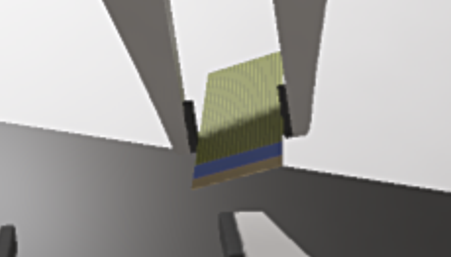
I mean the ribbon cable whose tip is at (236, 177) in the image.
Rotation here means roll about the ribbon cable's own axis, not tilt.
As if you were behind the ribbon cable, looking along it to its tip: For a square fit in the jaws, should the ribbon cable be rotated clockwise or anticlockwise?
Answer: Anticlockwise
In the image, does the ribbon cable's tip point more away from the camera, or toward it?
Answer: Toward
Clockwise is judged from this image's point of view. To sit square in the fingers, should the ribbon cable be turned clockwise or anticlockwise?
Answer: Clockwise
